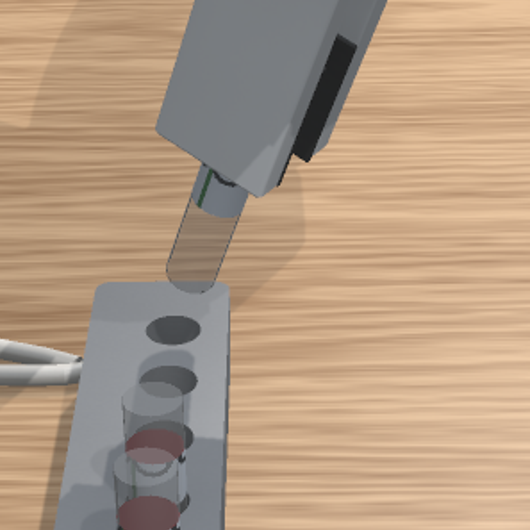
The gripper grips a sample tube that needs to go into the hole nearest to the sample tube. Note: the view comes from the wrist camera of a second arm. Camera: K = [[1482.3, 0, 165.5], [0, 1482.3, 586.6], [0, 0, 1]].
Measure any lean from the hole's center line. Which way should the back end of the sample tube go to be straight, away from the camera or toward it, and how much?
Away from the camera, 10.6 degrees.

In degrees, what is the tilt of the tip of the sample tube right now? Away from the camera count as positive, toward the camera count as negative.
+10.6°

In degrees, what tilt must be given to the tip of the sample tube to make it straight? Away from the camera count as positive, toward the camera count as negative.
-10.6°

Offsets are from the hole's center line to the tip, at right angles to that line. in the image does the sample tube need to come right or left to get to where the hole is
left

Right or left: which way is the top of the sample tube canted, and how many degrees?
Right, 17.2 degrees

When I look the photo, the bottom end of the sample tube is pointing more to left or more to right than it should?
left

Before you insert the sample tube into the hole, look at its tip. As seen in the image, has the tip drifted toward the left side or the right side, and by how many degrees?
The left side, 17.2 degrees
